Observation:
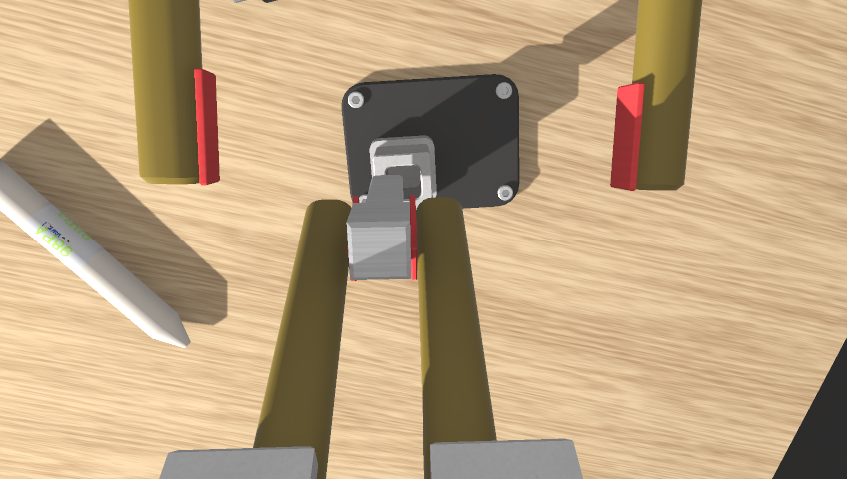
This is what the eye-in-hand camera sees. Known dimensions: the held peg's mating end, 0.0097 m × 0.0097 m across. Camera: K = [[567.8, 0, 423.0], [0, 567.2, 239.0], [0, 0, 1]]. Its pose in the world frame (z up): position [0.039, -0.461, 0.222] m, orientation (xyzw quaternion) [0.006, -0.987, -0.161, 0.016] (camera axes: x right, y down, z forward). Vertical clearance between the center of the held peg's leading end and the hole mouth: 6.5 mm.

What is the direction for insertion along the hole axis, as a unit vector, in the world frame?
[0.00, 0.00, -1.00]
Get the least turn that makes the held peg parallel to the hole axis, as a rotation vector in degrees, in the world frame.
[0, 0, 0]
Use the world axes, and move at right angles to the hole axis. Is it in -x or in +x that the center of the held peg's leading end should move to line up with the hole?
-x
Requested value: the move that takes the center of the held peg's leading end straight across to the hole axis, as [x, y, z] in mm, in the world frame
[-5.0, -0.9, 0.0]
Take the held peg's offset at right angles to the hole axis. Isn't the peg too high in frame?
No
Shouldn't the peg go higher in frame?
Yes
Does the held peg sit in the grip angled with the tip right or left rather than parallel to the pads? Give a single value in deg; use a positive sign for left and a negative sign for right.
0
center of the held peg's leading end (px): (387, 190)
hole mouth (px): (403, 182)
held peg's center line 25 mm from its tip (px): (384, 211)
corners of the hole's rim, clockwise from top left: (384, 166), (419, 164), (421, 198), (387, 200)
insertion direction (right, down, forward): [-0.03, -0.32, 0.95]
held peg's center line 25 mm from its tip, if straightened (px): (384, 211)
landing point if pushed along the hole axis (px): (387, 185)
